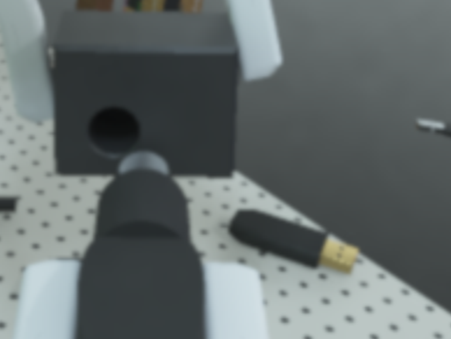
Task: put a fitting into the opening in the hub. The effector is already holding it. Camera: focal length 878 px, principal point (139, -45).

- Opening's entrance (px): (113, 131)
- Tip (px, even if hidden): (143, 174)
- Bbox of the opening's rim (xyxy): [88, 107, 139, 155]
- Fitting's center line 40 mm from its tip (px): (140, 320)
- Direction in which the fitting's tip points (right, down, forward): [0.01, -0.19, 0.98]
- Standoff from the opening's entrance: 2.7 mm
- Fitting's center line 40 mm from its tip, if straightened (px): (141, 332)
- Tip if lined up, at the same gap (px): (113, 139)
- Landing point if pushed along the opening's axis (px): (143, 166)
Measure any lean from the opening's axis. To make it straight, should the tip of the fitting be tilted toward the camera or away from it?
The tip should be tilted 2° toward the camera.
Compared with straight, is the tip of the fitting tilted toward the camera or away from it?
The tip is tilted 2° away from the camera.
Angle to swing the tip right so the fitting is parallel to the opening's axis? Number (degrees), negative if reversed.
0
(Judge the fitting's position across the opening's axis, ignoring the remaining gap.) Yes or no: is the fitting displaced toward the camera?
No
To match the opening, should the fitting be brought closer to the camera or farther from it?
Closer
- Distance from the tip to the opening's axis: 8.0 mm
